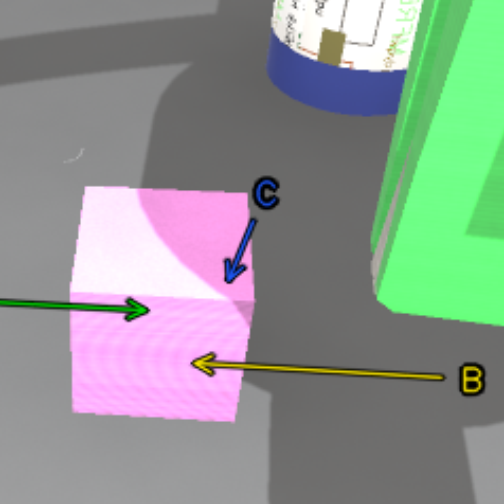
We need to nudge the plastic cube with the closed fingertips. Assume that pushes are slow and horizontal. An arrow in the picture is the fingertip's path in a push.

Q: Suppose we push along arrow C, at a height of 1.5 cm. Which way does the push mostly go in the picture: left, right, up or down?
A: down

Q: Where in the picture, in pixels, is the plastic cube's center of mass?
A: (159, 303)

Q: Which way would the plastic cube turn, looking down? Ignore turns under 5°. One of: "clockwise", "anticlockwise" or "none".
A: clockwise
